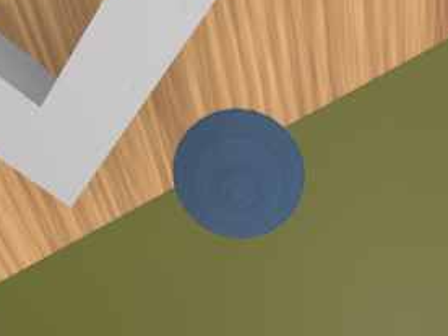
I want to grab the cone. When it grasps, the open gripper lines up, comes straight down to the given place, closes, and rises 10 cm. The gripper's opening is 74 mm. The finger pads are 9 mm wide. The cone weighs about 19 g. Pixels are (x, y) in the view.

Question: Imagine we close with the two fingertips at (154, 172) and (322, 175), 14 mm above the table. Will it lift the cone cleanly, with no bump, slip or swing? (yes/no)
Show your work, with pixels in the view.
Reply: Way in: clear.
The fingers overlap it by 5 mm from their tips.
They meet a corner or a slope.
That's too steep for friction to hold.
Answer: no
